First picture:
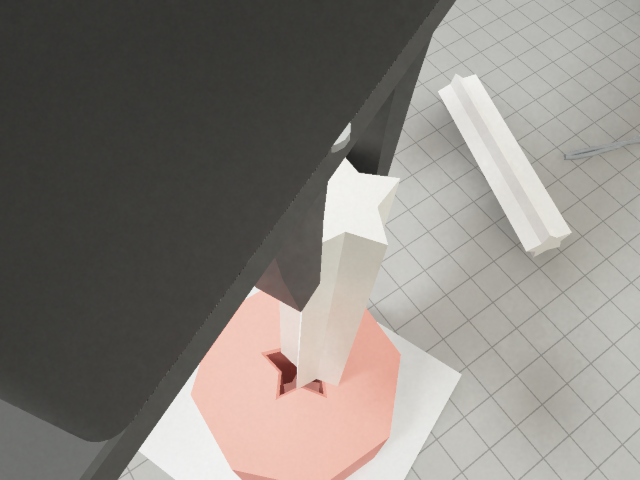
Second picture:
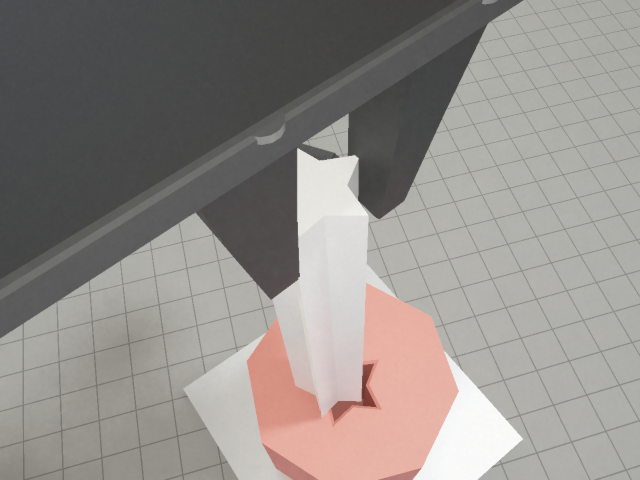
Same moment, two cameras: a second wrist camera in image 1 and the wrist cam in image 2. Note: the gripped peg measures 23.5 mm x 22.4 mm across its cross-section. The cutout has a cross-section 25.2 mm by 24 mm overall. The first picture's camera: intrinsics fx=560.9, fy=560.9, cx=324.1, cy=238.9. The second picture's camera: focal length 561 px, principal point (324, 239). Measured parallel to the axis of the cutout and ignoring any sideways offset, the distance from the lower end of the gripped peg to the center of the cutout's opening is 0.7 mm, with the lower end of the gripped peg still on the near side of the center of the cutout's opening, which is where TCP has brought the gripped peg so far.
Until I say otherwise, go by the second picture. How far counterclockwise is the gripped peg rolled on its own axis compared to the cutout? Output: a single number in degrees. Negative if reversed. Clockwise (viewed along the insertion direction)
3
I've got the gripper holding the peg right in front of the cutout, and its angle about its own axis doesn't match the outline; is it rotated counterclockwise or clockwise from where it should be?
It's rotated 3° counterclockwise from where it should be.
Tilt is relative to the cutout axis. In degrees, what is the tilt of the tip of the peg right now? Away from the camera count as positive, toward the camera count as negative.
-2°
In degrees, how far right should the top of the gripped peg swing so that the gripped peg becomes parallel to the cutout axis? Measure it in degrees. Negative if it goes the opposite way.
2
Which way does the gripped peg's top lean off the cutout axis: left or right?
Left
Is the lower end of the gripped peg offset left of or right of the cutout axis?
Left
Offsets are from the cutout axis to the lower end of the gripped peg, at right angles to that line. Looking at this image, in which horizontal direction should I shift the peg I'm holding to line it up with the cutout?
To the right.
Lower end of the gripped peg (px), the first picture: (314, 359)
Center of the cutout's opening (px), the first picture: (300, 364)
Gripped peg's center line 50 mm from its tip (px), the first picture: (322, 311)
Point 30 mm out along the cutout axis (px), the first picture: (299, 336)
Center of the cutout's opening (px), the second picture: (345, 384)
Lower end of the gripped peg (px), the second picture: (330, 383)
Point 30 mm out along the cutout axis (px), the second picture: (346, 355)
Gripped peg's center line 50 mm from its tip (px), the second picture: (324, 323)
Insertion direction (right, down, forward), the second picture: [0.02, 0.51, 0.86]
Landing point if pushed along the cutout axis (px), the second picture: (330, 383)
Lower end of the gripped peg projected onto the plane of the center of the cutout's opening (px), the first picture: (314, 360)
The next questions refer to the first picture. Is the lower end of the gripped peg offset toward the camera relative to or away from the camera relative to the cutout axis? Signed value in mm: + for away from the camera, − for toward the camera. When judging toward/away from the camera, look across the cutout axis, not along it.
1
